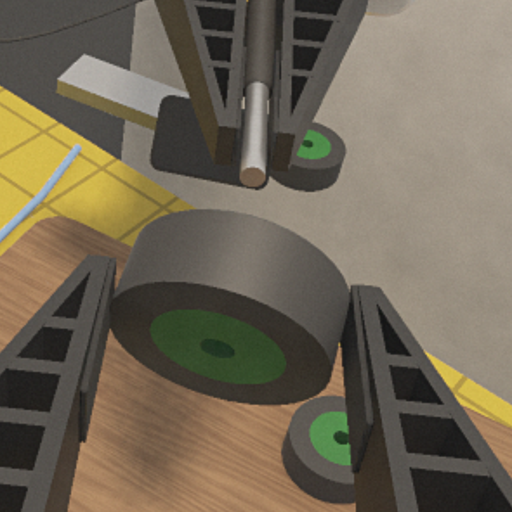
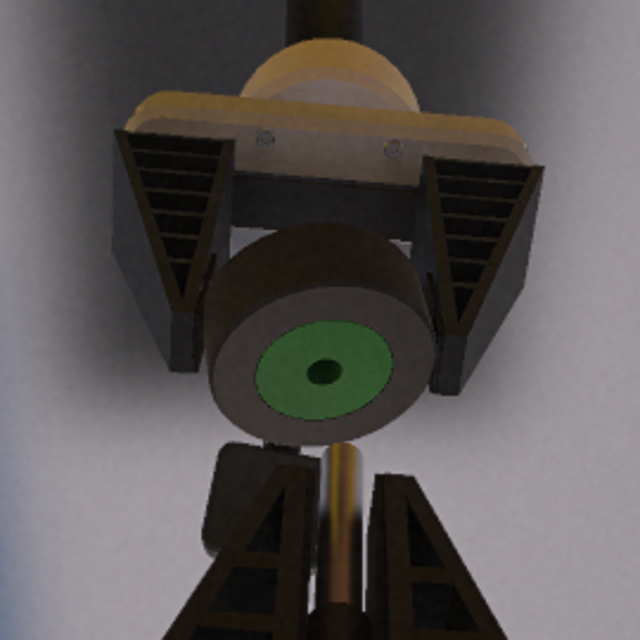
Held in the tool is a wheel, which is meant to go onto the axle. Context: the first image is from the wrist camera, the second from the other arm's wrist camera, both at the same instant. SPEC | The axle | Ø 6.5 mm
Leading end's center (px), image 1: [240, 277]
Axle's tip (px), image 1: [252, 177]
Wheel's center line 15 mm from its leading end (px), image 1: [220, 338]
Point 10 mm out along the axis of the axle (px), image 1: [251, 203]
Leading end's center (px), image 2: [324, 372]
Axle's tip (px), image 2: [342, 459]
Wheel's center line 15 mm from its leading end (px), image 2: [313, 319]
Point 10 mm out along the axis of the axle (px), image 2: [343, 423]
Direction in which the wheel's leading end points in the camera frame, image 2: [0.13, 0.78, -0.61]
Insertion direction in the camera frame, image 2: [-0.05, 0.62, -0.78]
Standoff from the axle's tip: 52.2 mm
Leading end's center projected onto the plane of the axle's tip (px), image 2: [315, 541]
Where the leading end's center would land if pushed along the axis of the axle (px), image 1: [249, 122]
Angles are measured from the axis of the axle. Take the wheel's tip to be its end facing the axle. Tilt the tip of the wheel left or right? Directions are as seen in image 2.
Left
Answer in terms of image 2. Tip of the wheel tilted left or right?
Right
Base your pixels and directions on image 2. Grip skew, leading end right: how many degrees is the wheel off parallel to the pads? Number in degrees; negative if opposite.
11
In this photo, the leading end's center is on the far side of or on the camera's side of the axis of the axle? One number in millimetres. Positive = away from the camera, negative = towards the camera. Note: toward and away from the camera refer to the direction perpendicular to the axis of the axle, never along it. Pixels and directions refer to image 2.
16.5
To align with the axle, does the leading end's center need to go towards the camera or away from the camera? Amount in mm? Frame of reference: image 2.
Towards, 16.5 mm
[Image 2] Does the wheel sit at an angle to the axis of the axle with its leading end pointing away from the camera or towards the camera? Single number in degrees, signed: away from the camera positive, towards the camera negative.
13
